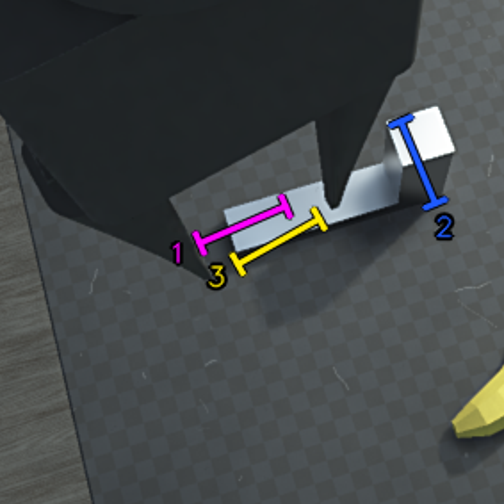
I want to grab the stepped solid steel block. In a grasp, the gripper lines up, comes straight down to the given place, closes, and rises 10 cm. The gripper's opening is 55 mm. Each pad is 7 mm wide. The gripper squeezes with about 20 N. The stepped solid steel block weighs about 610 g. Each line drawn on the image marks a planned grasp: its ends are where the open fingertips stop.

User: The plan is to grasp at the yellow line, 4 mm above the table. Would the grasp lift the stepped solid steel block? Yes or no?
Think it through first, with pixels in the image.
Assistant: Open fingertips: [237, 264] and [319, 219]
Way in: a finger hits the stepped solid steel block at [324, 215].
Answer: No
